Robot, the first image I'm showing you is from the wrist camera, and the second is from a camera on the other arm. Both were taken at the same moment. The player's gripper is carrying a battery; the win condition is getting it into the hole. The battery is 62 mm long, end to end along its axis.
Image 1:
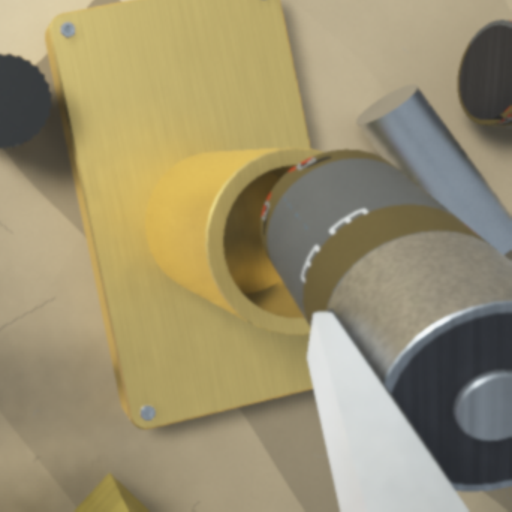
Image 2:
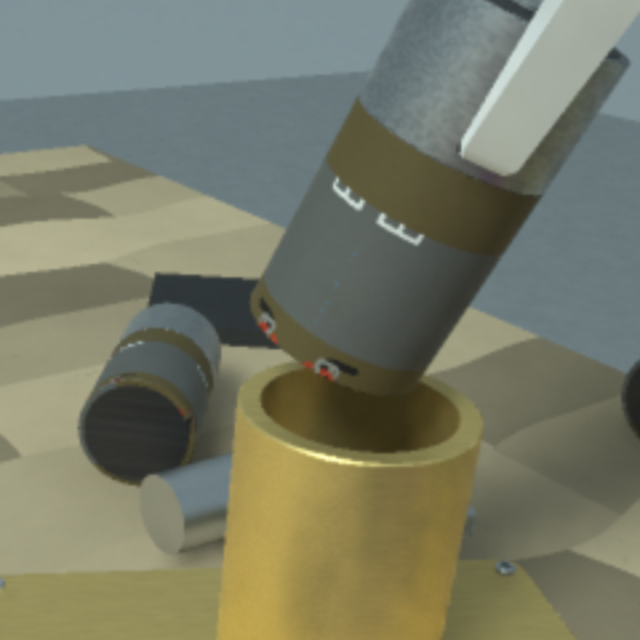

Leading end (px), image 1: (336, 220)
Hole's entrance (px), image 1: (297, 241)
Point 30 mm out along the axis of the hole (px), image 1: (365, 256)
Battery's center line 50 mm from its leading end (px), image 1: (454, 357)
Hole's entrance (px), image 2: (358, 405)
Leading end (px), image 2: (333, 339)
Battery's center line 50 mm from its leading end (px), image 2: (489, 77)
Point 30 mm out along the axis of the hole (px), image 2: (382, 243)
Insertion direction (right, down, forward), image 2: [-0.03, 0.89, 0.45]
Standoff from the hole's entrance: 10.9 mm
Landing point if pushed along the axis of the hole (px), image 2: (326, 394)
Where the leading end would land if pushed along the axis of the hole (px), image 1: (313, 216)
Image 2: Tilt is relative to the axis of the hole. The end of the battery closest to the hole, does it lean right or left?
It leans left.
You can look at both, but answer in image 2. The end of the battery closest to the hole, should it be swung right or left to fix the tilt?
It should be swung right.
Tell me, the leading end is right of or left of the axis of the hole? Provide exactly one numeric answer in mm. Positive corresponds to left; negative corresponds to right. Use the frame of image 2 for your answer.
6.0
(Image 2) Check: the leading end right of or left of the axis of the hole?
Left
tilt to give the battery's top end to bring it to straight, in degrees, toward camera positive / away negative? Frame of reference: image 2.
-3°
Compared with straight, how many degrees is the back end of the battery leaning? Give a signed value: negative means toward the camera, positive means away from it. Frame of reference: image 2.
-3°
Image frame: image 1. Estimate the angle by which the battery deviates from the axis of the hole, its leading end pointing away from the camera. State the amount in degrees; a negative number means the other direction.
1
